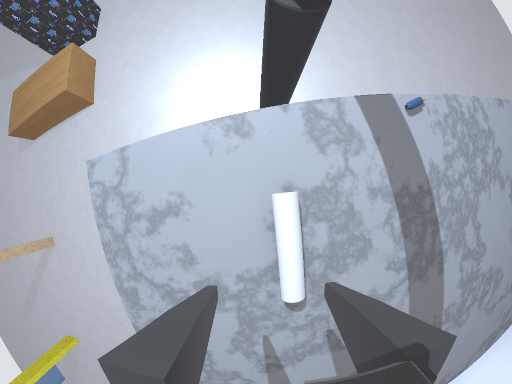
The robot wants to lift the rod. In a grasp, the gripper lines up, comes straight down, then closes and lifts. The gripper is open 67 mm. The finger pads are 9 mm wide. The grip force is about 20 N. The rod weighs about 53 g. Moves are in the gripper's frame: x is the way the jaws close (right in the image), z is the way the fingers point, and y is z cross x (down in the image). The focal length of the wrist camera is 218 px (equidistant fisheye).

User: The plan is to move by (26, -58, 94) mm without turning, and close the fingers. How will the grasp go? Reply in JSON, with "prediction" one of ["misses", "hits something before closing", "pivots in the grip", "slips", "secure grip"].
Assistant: {"prediction": "secure grip"}

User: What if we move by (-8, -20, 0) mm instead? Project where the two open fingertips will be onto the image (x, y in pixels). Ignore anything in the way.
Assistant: (202, 262) and (314, 261)

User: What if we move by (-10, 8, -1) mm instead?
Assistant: (202, 303) and (308, 302)

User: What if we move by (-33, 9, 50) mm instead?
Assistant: (190, 272) and (267, 273)

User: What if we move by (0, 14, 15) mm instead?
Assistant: (222, 299) and (316, 297)
